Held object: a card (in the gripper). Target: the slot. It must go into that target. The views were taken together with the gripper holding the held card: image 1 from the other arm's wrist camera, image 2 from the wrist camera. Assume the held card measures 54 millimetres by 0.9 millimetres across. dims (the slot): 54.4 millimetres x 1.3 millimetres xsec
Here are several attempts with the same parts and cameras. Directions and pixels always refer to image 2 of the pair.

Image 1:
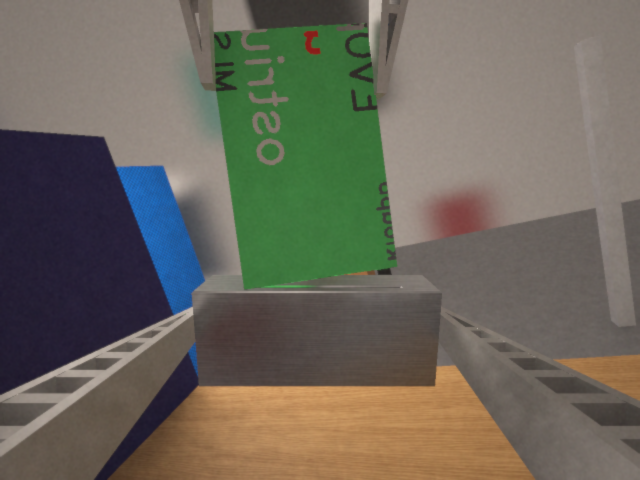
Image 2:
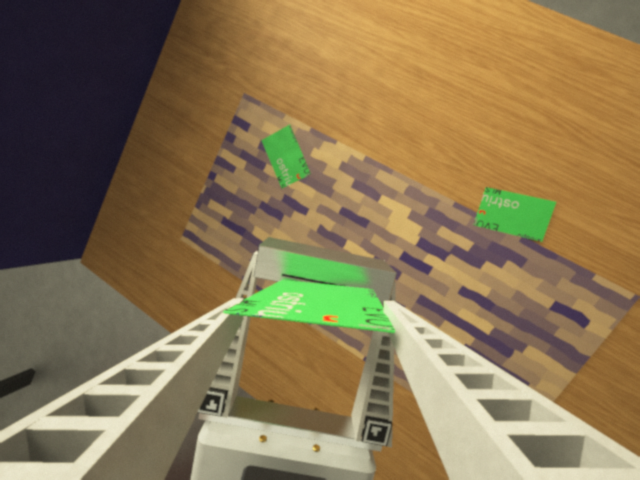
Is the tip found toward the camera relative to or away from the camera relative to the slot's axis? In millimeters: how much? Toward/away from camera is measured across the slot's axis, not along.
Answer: 0 mm

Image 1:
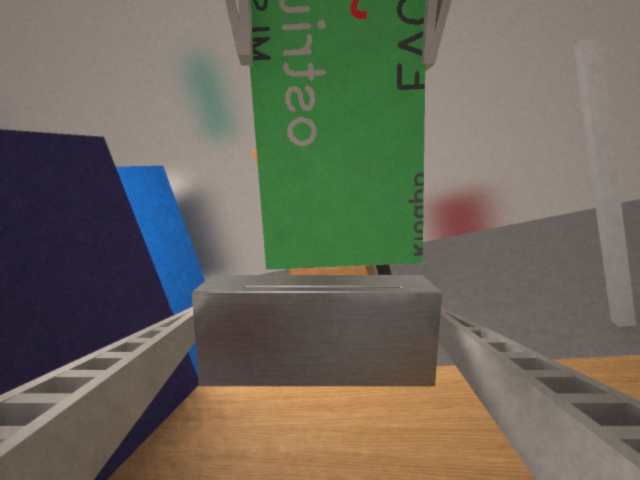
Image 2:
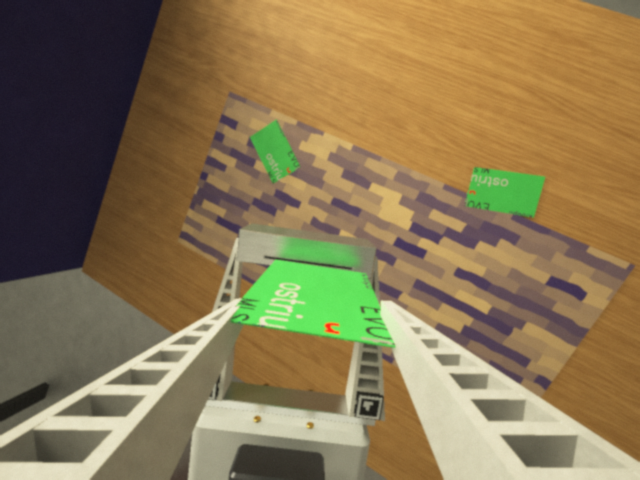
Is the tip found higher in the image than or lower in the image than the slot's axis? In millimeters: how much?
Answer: Lower, 1 mm

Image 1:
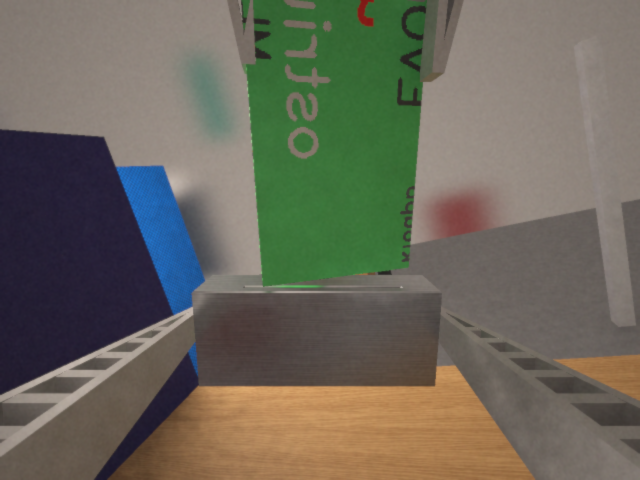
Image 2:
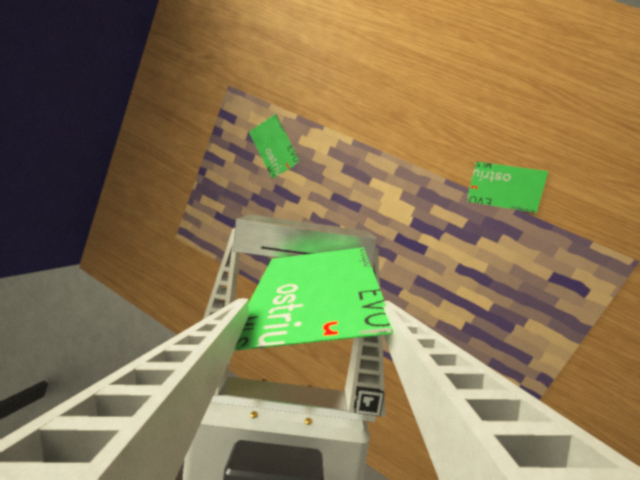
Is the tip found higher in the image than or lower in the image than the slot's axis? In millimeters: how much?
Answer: Higher, 1 mm

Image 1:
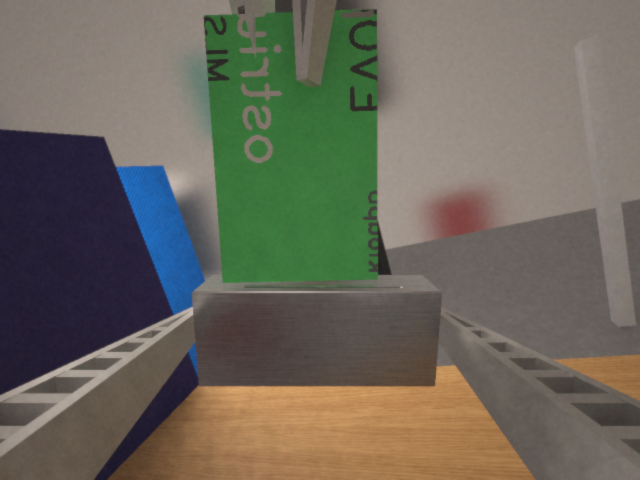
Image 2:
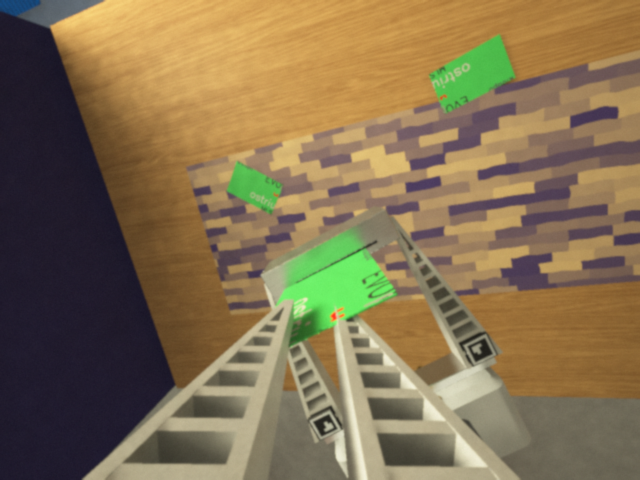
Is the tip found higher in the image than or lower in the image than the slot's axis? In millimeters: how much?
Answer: Lower, 4 mm

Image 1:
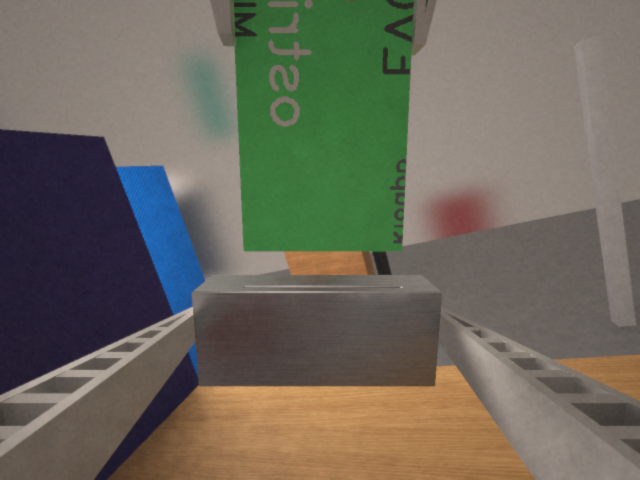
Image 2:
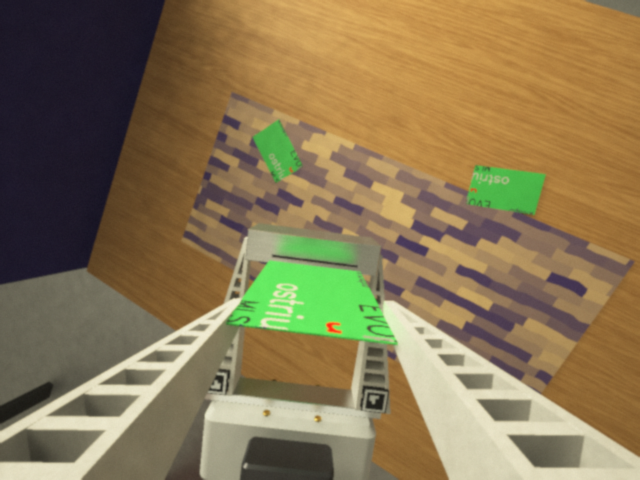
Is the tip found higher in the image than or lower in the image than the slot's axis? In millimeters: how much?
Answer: 0 mm
